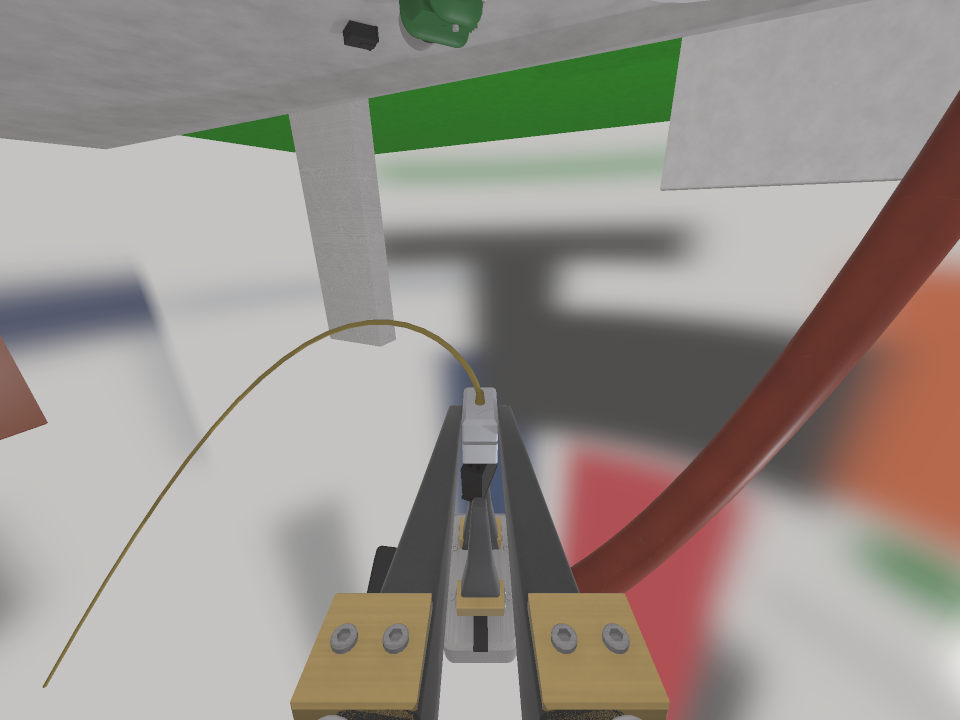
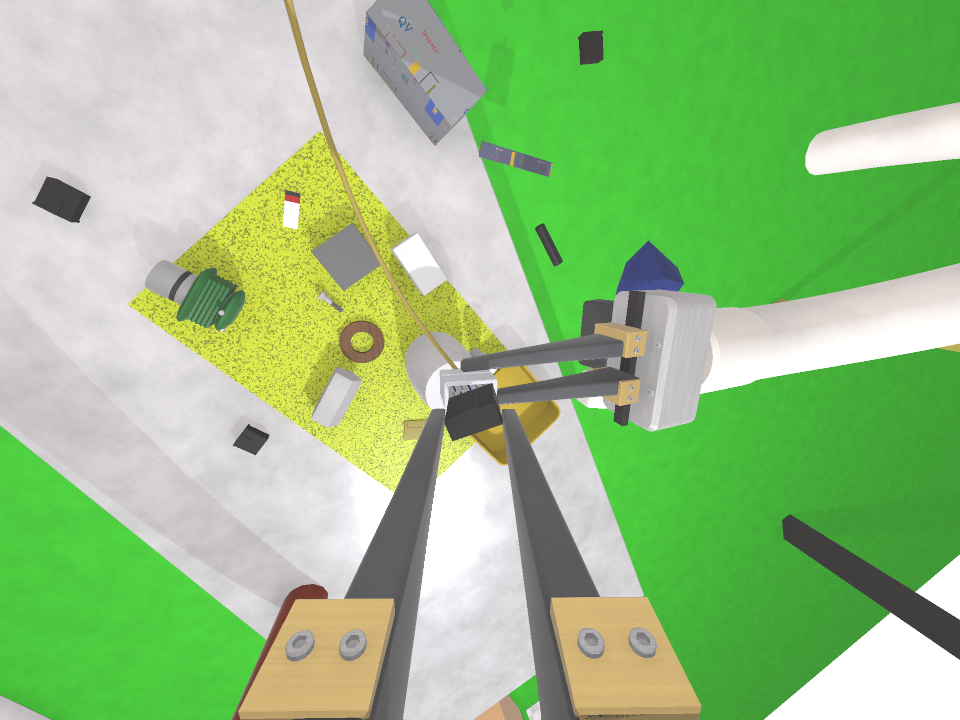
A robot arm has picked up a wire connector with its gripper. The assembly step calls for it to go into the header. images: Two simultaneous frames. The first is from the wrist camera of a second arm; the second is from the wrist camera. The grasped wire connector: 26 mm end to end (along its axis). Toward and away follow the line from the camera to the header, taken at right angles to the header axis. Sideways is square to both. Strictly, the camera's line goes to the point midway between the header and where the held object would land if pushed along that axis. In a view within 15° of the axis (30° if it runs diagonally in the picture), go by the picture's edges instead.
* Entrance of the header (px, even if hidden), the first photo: (479,442)
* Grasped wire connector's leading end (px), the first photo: (480,452)
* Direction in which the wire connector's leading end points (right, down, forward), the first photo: [-0.01, -0.77, -0.64]
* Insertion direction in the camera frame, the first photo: [0.00, -0.88, -0.47]
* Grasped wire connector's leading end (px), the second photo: (473,399)
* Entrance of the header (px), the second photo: (471,394)
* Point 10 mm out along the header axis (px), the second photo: (475,402)
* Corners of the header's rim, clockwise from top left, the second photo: (448,386), (493,383), (493,402), (448,406)
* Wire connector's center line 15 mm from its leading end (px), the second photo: (473,411)
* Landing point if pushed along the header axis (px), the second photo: (471,394)
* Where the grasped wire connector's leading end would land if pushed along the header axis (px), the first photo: (480,442)
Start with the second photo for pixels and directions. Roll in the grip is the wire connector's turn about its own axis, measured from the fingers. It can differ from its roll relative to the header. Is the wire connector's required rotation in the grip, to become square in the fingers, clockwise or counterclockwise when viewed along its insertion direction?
Clockwise
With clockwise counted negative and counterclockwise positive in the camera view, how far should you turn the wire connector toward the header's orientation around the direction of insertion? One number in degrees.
-21°
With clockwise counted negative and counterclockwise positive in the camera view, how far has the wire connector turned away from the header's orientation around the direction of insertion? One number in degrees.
+21°
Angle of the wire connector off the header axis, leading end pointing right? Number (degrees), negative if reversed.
+11
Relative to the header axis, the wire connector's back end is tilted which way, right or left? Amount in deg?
11° left
